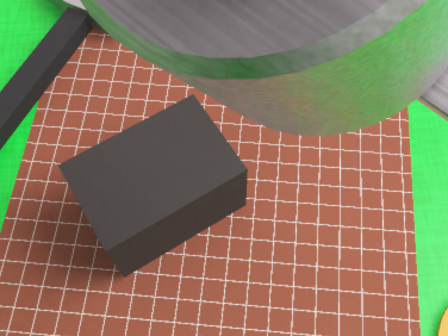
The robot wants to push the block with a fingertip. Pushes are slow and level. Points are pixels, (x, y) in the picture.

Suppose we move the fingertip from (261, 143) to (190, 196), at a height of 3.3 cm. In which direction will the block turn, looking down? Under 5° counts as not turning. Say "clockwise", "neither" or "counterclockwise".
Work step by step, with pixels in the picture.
In the picture, it goes mostly left.
The center of mass is at (158, 186).
The push's line passes below the center of mass.
Pushing left, below the center of mass, turns it clockwise.
Answer: clockwise
